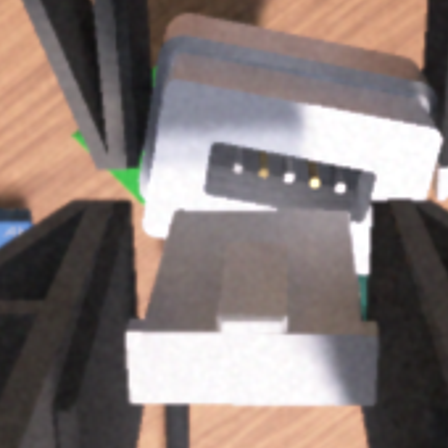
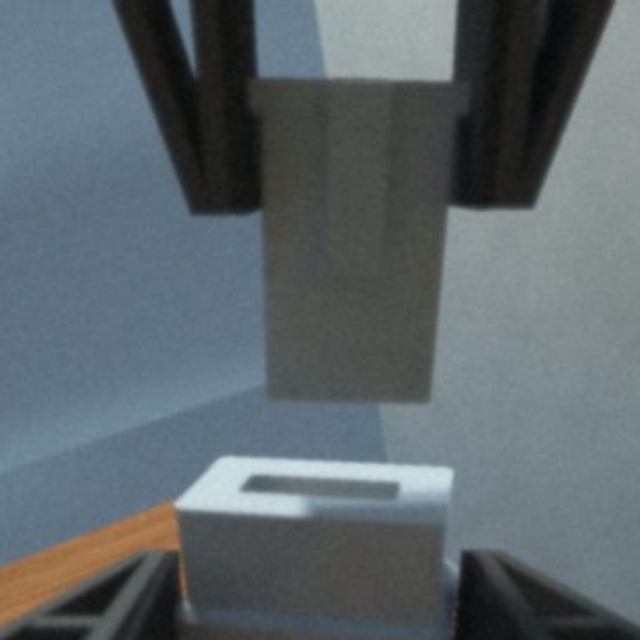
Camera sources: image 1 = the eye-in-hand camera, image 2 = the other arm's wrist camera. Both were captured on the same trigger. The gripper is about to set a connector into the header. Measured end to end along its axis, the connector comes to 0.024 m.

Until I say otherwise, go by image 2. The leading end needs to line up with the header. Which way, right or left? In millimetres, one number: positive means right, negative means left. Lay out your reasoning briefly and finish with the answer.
Leading end at (347,397), header at (320,486)
Gap along the axis ≈ 8.3 mm
Pushed straight in, it lands at (347,479)
Its miss has a component of 27.2 px right
Scale that way ≈ 9.83 px/mm
Offset = 27.2 / 9.83 = 2.8 mm
Answer: -2.8

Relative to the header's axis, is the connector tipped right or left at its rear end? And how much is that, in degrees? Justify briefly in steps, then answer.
Leading end at (347,397)
20 mm back along its center line: (356,148)
If it were straight, that would be at (347,147)
The difference has a component of 8.5 px right
At about 12.18 px/mm, that's 8.5 / 12.18 = 0.7 mm
Its rear end leans asin(0.7 / 20) = 2° that way, so its leading end points left
Answer: right, 2°

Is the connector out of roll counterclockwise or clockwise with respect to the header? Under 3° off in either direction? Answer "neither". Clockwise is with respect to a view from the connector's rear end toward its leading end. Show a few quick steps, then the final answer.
Across its leading end, its midline runs from (267,396) to (427,399)
Matched to the header, that would run from (269,392) to (427,402)
So it's rolled about 11° counterclockwise
Answer: counterclockwise

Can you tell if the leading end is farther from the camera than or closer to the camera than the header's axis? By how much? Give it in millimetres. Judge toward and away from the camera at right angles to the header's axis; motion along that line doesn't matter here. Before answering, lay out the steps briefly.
Image 2: leading end at (347,397), header at (320,486)
Image 1: leading end at (261,235), header at (289,183)
Let g be the gap along the axis, d the offset away from image 2's camera, and s the offset to the right in image 2
s ≈ 2.8 mm
In image 2 it looks 8.4 mm out along the axis: 0.94 g + 0.35 d - 0.01 s = 8.4
In image 1 it looks 4.2 mm out along the axis: 0.33 g + 0.94 d - 0.11 s = 4.2
Solving: g = 8.3 mm, d = 1.9 mm
Answer: farther, 1.9 mm

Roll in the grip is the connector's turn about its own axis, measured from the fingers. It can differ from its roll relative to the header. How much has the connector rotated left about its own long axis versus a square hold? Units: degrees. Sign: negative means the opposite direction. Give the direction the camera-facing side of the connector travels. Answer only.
0
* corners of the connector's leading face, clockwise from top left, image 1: (172,207), (350,209), (348,261), (174,260)
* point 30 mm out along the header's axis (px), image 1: (304,325)
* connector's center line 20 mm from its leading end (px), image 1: (254,340)
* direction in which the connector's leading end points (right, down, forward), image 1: [0.02, -0.47, 0.88]
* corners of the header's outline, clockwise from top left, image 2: (251,473), (402,481), (395,501), (236,492)
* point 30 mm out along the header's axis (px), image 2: (313,121)
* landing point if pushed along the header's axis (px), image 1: (260,202)

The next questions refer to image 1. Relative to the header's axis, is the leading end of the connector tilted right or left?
right
